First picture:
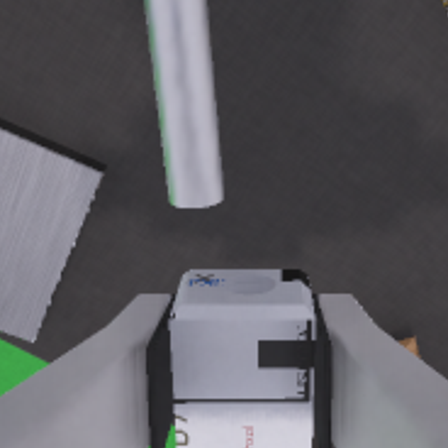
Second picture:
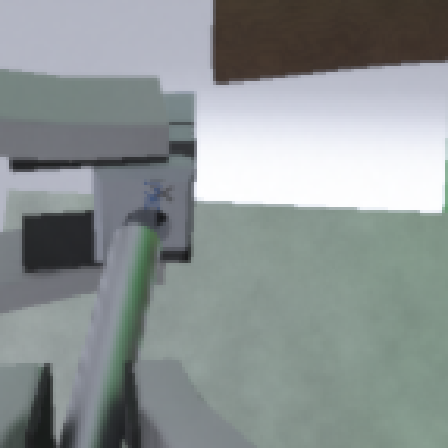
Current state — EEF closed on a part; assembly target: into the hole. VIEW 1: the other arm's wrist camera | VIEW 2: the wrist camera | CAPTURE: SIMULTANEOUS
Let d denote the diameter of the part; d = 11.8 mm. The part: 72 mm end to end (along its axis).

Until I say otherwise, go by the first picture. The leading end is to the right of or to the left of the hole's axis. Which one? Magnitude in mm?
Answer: left, 11 mm
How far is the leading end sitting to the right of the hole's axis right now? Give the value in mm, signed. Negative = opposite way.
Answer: -11
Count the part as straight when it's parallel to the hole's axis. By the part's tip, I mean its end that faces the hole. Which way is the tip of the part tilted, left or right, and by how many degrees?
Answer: Right, 3.5 degrees
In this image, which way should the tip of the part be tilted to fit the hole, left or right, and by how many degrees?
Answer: Left, 3.5 degrees
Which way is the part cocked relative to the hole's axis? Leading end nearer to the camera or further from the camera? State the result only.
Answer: further
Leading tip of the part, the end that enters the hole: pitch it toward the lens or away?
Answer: Toward the lens
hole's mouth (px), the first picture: [249, 284]
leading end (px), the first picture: [197, 198]
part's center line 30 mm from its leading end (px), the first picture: [181, 51]
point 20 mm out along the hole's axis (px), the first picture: [248, 198]
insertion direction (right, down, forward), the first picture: [0.00, 0.93, 0.37]
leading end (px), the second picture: [135, 245]
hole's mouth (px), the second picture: [147, 226]
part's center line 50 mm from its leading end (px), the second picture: [101, 398]
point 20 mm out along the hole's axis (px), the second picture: [145, 278]
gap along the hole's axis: 21 mm
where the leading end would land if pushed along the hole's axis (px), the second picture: [138, 191]
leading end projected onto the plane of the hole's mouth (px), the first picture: [200, 288]
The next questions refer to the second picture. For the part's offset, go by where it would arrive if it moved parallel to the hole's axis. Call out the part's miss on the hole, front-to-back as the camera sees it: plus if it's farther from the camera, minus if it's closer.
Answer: -11 mm
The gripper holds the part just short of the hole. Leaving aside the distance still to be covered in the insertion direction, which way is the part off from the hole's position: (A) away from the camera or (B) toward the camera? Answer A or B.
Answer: B
